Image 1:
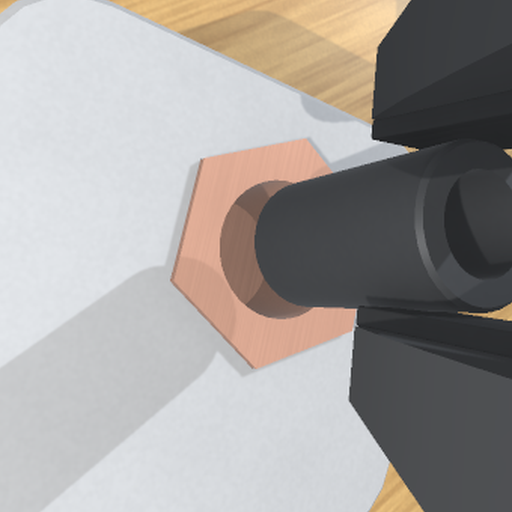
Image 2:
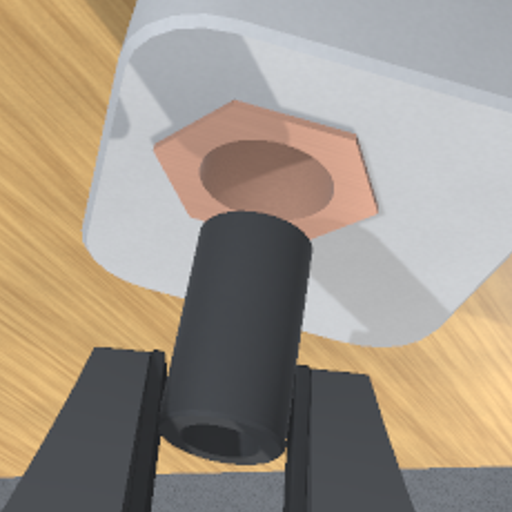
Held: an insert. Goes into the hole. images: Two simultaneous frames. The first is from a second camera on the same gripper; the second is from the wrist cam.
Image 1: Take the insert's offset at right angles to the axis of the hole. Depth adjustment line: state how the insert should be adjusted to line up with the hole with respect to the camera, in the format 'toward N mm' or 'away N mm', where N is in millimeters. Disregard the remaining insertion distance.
away 1 mm
